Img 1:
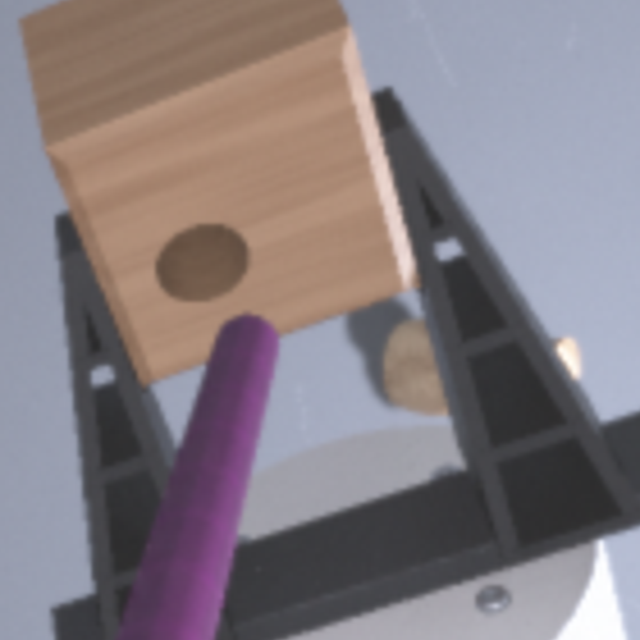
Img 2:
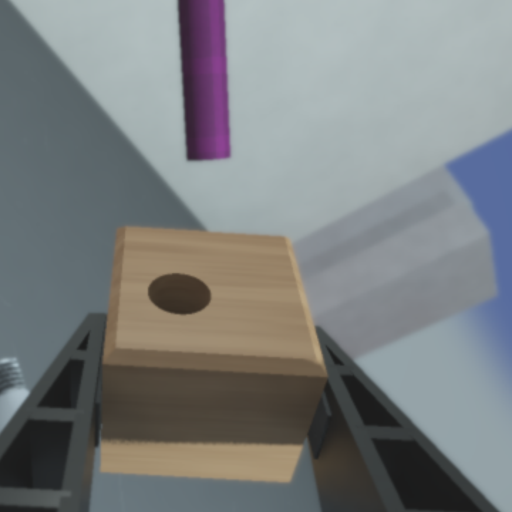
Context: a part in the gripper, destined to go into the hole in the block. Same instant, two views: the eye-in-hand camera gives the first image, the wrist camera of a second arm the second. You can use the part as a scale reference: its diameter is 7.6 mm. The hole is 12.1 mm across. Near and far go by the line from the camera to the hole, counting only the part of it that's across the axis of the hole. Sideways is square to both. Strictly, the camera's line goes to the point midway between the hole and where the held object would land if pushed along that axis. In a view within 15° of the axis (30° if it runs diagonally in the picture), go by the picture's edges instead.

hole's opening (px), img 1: (202, 263)
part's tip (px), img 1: (246, 345)
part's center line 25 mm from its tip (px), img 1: (227, 414)
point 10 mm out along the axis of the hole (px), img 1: (215, 310)
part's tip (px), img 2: (208, 159)
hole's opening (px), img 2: (179, 293)
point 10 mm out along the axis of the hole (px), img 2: (184, 250)
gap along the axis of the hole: 25.3 mm
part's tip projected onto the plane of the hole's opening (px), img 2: (192, 275)
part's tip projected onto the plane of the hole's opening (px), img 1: (211, 222)
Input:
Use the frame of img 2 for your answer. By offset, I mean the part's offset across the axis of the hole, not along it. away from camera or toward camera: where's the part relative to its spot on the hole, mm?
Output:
away from camera, 5.8 mm
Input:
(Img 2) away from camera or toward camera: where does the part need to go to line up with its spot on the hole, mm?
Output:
toward camera, 5.8 mm
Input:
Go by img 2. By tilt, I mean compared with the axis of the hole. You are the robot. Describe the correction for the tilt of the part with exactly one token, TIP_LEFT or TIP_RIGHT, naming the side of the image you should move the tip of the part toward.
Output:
TIP_LEFT
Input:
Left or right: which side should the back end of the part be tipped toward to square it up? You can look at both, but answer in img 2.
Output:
Right
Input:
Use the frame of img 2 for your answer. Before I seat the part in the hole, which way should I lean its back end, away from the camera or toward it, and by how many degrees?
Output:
Toward the camera, by 24 degrees.
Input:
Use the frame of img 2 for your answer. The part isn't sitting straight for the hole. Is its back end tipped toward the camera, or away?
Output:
Away
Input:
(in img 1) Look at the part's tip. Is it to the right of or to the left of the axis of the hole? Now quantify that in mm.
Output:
right, 2.4 mm
